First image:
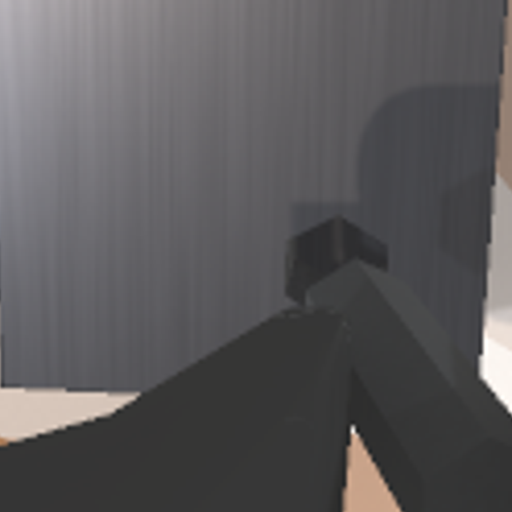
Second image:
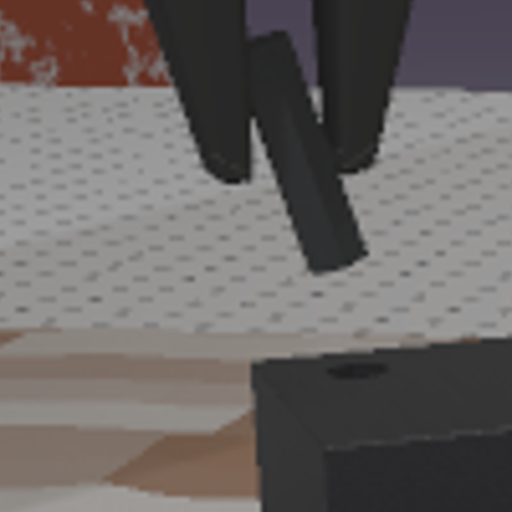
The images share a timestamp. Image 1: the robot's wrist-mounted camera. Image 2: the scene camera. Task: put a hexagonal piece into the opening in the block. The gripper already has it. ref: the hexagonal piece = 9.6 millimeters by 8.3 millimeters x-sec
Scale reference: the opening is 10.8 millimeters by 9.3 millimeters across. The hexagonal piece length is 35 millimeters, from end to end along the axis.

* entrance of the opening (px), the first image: [336, 270]
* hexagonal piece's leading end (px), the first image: [355, 313]
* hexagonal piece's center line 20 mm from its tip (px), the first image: [423, 412]
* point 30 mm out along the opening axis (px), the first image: [312, 400]
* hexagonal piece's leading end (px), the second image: [338, 262]
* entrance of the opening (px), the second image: [359, 370]
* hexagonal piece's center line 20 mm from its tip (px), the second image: [292, 135]
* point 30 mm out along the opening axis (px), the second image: [347, 171]
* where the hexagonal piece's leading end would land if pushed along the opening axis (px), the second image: [345, 375]
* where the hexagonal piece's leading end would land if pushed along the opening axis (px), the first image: [364, 249]

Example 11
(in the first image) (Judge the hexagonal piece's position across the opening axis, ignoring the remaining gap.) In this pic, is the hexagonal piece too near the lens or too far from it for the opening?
Too near

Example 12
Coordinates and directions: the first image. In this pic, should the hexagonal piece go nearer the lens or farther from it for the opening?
Farther

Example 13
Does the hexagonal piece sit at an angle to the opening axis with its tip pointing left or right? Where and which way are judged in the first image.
left

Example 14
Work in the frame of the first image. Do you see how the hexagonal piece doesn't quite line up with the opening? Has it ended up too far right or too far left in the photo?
It's ended up too far right.
